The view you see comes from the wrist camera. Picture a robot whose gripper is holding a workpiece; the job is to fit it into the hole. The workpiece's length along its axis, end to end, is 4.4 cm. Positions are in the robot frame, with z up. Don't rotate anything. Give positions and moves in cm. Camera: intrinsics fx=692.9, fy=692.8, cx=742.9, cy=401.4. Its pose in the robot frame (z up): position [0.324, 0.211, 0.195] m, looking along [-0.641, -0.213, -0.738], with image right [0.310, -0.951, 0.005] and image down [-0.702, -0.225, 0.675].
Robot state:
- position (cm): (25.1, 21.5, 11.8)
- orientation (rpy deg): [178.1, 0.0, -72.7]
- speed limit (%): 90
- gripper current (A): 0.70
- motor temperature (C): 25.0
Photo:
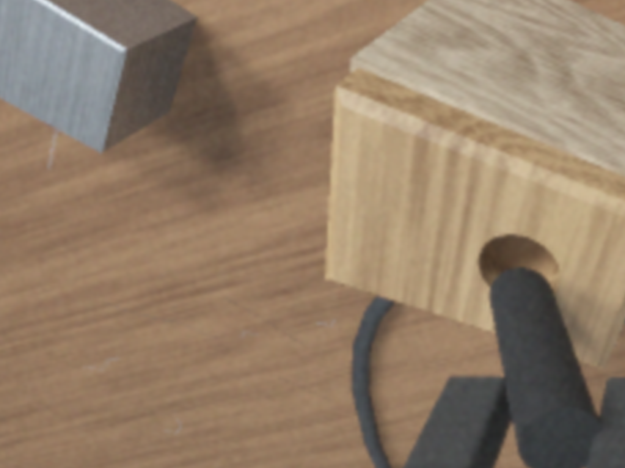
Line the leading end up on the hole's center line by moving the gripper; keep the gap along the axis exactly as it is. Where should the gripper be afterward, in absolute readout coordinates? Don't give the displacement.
(25.4, 21.6, 11.8)

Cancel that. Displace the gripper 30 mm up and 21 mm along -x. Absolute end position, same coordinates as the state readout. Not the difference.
(23.0, 21.5, 14.8)
